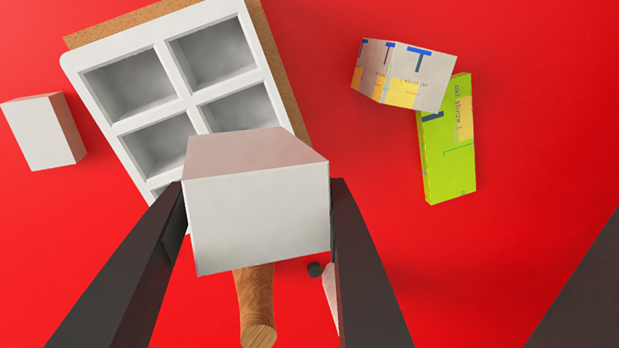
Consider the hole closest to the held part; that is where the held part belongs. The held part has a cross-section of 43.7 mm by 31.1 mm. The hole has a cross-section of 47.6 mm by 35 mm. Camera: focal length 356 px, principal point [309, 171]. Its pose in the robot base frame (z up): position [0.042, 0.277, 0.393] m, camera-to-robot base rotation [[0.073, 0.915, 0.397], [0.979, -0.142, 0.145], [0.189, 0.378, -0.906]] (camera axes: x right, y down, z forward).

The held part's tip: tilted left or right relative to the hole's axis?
Left

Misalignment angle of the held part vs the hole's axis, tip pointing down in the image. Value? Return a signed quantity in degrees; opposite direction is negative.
+6

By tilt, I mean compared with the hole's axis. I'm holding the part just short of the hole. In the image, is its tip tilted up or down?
Down

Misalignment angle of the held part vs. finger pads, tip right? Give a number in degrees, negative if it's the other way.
-16

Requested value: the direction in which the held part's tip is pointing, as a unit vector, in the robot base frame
[0.10, -0.10, -0.99]

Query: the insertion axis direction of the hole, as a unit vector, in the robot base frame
[0.00, 0.00, -1.00]

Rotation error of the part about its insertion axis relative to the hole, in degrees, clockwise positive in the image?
+17

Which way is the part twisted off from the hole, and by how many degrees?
Clockwise, 17°

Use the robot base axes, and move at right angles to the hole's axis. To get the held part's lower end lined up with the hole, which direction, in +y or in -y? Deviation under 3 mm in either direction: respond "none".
none
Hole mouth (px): [241, 117]
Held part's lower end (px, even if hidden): [240, 161]
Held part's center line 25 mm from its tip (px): [246, 176]
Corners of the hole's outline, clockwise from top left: [199, 107], [263, 82], [281, 127], [221, 151]
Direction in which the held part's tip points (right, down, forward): [-0.28, -0.27, 0.92]
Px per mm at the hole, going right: 1.4

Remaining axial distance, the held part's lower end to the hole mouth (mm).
Hard to tell when looking along the axis: probably 71 to 98 mm. A look from the side would help.
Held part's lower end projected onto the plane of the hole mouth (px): [238, 118]
